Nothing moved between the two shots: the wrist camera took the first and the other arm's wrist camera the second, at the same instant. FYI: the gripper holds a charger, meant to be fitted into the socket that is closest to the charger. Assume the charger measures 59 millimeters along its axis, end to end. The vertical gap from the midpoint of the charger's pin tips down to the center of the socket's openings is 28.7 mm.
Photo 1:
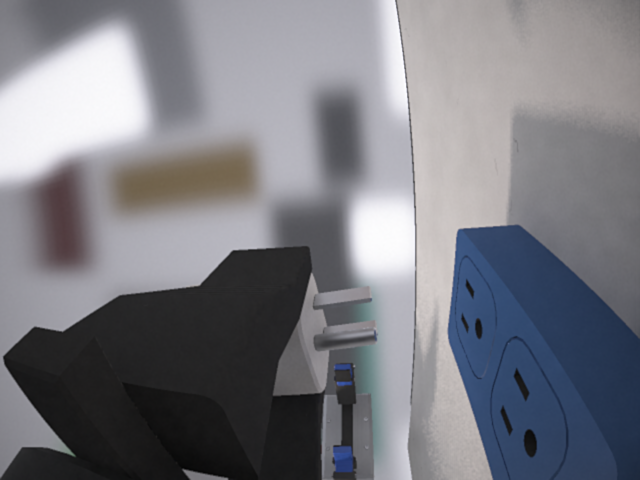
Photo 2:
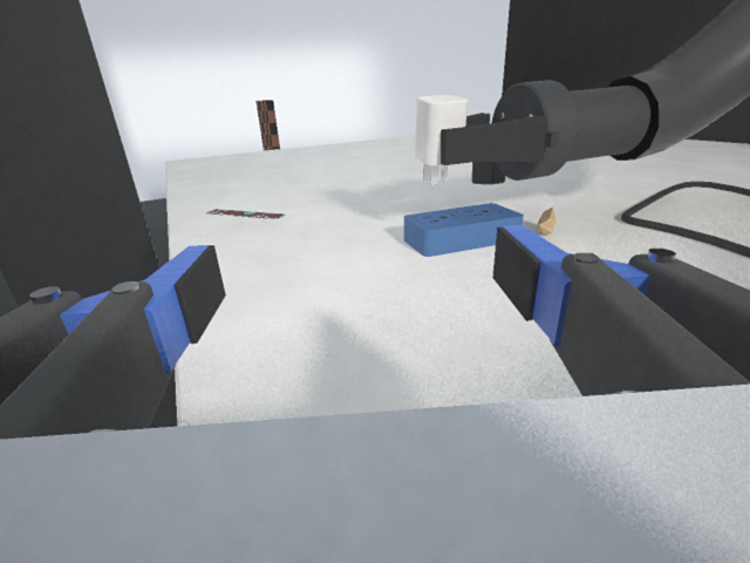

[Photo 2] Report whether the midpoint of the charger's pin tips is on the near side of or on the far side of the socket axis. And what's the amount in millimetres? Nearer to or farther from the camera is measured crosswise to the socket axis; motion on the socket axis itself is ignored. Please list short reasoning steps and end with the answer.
Photo 2: tip at [436, 181], socket at [436, 218]
Photo 1: tip at [375, 321], socket at [472, 316]
Let g be the gap along the axis, d the offset away from photo 2's camera, and s the offset to the right in photo 2
s ≈ -0.7 mm
In photo 2 it looks 27.7 mm out along the axis: 0.96 g + 0.29 d = 27.7
In photo 1 it looks 27.0 mm out along the axis: 0.95 g - 0.29 d - 0.14 s = 27.0
Solving: g = 28.6 mm, d = 0.9 mm
Answer: far side, 0.9 mm
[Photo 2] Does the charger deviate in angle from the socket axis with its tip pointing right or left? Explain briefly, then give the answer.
Tip at [436, 181]
50 mm back along its center line: [441, 112]
If it were straight, that would be at [438, 111]
The difference has a component of 3.0 px right
At about 1.43 px/mm, that's 3.0 / 1.43 = 2.1 mm
Its tail end leans asin(2.1 / 50) = 2° that way, so its tip points left
Answer: left
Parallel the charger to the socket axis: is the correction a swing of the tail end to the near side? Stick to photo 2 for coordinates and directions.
no
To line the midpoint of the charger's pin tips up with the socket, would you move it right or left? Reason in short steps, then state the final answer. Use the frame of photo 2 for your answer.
Tip at [436, 181], socket at [436, 218]
Gap along the axis ≈ 28.7 mm
Pushed straight in, it lands at [435, 218]
Its miss has a component of 0.9 px left
Scale that way ≈ 1.26 px/mm
Offset = 0.9 / 1.26 = 0.7 mm
Answer: right
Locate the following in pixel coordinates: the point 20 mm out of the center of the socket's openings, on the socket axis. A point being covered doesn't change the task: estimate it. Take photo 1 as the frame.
[405, 323]
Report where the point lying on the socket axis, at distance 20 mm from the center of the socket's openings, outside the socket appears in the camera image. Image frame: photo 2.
[437, 193]
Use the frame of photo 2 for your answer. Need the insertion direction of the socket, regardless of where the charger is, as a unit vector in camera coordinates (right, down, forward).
[0.05, 0.90, 0.44]
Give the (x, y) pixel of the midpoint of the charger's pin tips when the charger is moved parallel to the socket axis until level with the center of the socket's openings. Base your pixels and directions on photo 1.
[472, 312]
